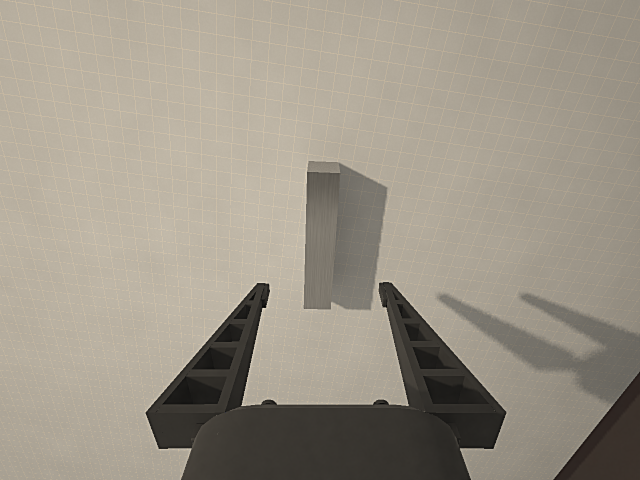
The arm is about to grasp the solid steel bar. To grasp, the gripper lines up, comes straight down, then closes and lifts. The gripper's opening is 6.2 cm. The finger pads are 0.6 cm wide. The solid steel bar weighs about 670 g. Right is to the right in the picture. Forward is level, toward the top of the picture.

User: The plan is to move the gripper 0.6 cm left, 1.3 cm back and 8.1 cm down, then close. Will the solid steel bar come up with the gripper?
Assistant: Yes

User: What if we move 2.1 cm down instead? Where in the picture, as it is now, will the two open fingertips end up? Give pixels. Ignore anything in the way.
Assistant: [274, 267] and [373, 266]

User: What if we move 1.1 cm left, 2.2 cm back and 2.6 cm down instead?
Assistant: [260, 291] and [353, 290]
